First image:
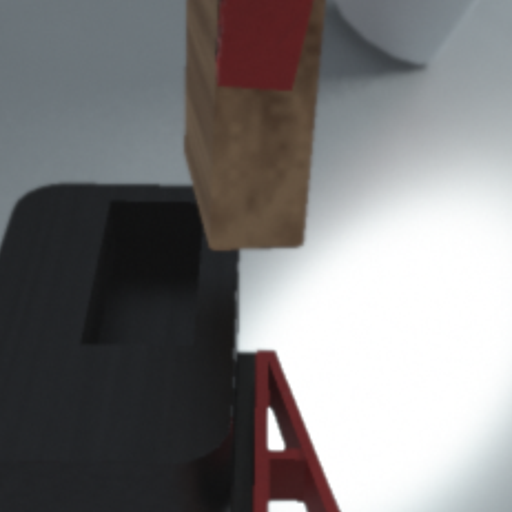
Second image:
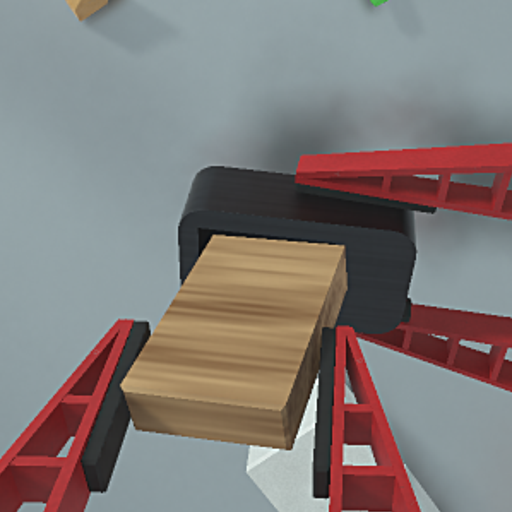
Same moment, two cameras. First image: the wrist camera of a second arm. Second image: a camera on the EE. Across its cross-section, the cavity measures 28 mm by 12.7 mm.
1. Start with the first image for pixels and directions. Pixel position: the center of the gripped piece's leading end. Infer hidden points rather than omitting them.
(238, 200)
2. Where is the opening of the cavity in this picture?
(148, 267)
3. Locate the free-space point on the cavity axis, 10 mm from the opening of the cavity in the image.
(142, 200)
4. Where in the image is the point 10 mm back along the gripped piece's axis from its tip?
(242, 113)
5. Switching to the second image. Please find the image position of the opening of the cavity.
(266, 259)
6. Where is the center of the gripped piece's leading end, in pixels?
(281, 259)
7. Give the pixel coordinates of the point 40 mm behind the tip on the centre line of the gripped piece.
(207, 417)
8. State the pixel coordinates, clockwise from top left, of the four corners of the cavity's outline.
(198, 227), (335, 243), (329, 288), (199, 274)
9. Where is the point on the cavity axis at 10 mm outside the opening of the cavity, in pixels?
(260, 291)
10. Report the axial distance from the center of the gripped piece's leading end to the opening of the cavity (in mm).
12.9 mm
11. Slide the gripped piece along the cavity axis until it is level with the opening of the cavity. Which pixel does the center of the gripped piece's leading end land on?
(287, 218)
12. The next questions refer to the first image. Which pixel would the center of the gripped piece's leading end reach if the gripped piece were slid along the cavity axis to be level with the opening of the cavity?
(238, 288)
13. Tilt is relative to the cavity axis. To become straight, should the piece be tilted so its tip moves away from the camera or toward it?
It should be tilted so its tip moves away from the camera.
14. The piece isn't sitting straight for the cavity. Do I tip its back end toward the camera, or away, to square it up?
Toward
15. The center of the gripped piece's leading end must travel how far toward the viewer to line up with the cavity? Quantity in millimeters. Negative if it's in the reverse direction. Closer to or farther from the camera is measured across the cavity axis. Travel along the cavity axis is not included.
-4.8
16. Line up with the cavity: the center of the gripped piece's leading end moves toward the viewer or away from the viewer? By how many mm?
Away, 4.8 mm
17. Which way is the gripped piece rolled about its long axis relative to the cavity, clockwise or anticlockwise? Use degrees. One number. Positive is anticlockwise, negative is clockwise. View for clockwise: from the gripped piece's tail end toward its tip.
9.7
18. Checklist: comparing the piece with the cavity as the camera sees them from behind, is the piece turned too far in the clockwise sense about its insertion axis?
No
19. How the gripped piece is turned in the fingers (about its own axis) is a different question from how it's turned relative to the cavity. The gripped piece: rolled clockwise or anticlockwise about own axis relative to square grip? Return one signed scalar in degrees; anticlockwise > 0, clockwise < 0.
4.5
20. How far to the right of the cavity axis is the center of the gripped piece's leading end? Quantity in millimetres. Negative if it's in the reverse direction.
10.9
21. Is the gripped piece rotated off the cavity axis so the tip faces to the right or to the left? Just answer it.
Left
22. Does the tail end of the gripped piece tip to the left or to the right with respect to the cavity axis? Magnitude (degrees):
Right, 3.2°
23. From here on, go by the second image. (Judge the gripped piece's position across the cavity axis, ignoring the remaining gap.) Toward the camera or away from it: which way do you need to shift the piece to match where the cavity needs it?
Away
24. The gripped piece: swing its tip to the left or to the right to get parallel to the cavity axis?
Left
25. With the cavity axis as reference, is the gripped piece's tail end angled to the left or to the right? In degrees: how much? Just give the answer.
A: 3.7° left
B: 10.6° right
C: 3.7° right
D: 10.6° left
D
